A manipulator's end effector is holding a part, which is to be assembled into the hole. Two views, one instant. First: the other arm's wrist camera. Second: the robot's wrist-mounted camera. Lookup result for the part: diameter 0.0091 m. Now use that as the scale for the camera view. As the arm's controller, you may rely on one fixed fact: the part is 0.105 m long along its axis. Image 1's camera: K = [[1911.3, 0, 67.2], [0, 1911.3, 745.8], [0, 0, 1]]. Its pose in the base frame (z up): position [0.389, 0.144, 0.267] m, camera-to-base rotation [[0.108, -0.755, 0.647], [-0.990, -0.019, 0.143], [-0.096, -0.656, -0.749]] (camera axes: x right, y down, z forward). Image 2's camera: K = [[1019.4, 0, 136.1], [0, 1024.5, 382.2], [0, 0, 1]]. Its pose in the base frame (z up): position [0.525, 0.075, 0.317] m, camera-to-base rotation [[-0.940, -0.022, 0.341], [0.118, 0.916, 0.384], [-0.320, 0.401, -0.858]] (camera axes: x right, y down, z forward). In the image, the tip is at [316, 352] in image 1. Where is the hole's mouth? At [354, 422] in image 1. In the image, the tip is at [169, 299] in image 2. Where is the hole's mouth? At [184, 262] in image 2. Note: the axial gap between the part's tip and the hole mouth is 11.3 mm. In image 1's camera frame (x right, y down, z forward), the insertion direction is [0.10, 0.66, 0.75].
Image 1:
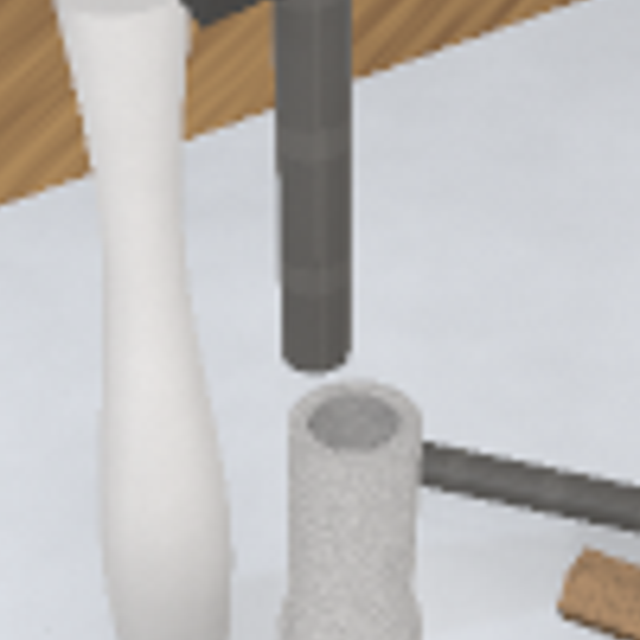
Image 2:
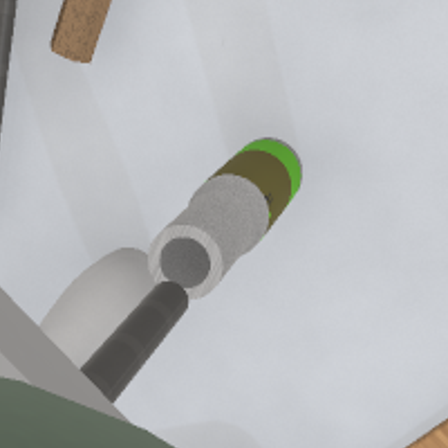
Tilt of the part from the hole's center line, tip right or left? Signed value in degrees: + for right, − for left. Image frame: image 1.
+0.7
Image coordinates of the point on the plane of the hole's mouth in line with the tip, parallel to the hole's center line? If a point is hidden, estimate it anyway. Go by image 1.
[316, 418]
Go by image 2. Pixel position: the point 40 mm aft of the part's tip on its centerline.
[110, 369]
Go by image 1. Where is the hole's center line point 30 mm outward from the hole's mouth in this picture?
[358, 236]
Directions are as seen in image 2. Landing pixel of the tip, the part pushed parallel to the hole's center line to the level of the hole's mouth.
[183, 284]
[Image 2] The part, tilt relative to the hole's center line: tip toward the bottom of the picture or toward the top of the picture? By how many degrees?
Up, 0.7°
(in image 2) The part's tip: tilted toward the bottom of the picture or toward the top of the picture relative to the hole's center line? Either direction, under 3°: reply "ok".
ok
